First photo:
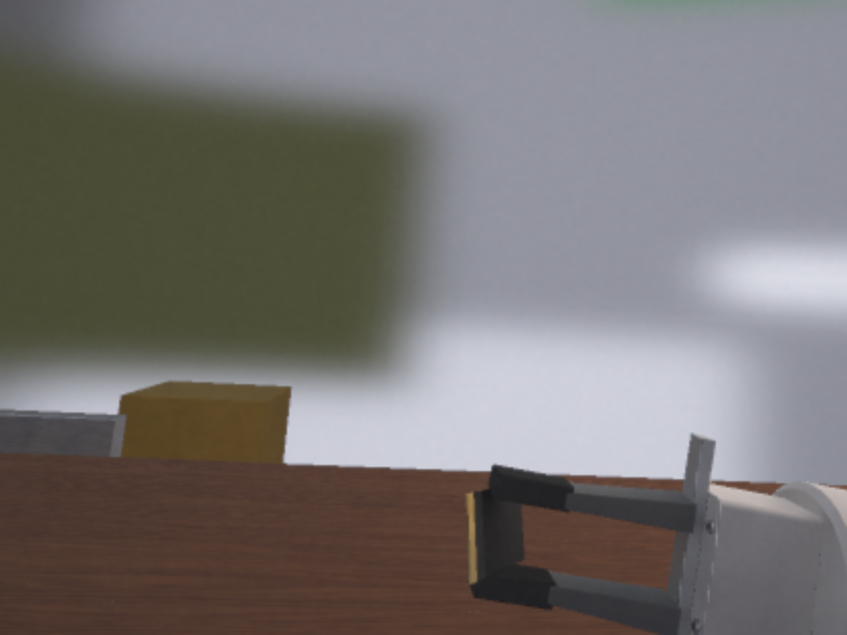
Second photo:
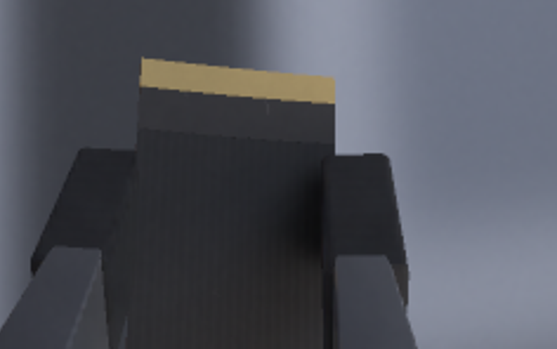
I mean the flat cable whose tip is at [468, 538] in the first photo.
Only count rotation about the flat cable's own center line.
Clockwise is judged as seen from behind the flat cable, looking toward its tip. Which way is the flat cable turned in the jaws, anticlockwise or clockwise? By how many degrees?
Clockwise, 17°

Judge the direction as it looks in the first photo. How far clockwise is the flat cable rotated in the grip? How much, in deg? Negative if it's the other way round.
-17

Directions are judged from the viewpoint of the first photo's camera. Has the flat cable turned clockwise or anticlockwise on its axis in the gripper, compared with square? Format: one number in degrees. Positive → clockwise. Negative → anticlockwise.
-17
